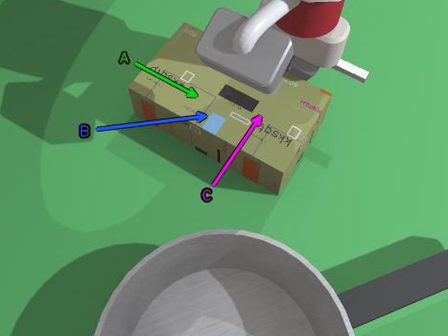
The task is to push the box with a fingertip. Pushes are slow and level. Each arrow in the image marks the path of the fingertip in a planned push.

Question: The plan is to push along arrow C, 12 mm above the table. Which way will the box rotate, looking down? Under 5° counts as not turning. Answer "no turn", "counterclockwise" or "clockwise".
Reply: counterclockwise

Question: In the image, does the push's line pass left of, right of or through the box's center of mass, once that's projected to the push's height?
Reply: Right of it

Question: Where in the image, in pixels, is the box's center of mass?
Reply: [229, 105]
